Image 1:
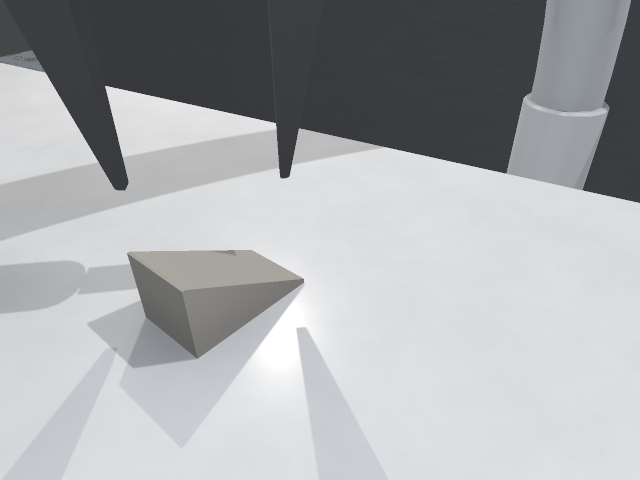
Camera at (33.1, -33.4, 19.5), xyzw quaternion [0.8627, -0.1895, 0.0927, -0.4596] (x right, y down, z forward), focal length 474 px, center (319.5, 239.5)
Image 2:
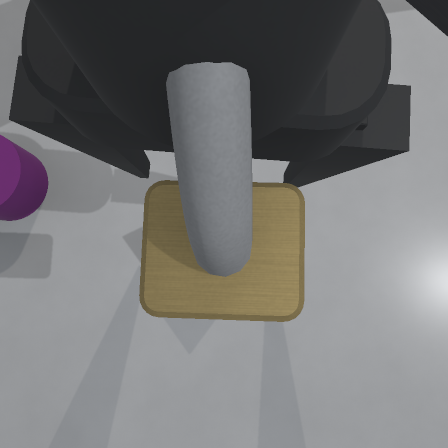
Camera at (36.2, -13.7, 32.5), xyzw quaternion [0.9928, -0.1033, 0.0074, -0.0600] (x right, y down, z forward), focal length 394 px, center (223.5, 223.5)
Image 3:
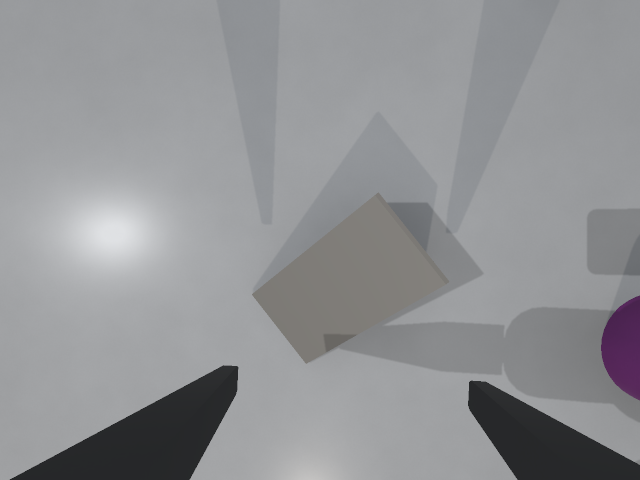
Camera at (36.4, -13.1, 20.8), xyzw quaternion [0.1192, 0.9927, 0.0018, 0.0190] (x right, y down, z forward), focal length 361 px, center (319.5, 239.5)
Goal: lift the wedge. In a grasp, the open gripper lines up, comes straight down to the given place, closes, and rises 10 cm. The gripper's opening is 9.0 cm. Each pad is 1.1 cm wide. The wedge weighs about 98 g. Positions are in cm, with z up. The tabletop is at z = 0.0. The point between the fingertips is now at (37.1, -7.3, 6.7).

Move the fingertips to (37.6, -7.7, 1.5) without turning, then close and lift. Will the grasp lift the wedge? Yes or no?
No

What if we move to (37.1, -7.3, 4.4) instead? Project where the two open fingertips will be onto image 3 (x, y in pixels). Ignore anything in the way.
(251, 359) and (449, 371)

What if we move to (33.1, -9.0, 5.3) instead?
(327, 308) and (542, 320)
